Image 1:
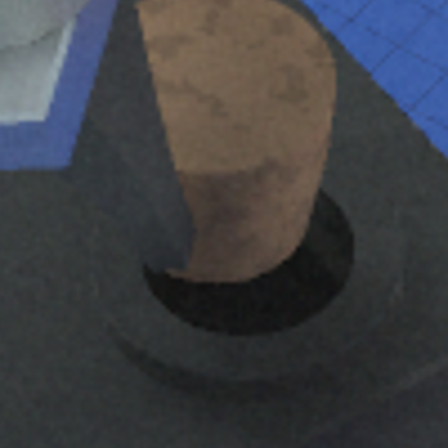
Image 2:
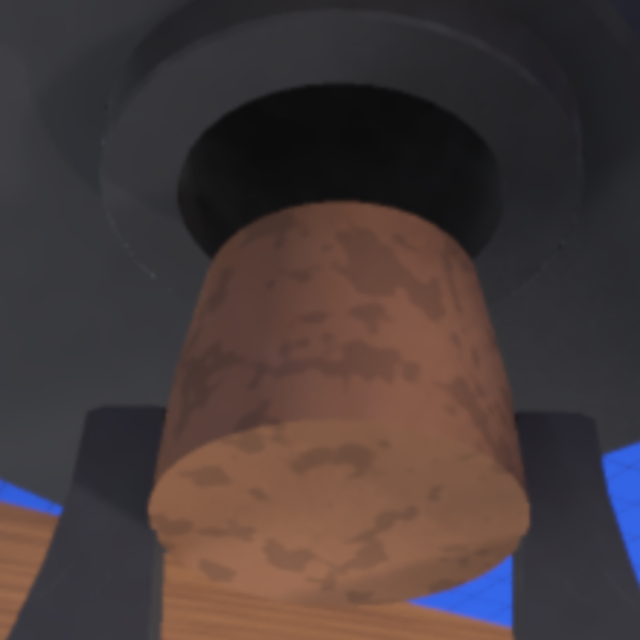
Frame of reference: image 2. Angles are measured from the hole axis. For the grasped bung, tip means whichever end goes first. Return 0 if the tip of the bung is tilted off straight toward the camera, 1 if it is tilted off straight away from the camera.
1
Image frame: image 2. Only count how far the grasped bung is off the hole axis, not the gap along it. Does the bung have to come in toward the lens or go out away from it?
in
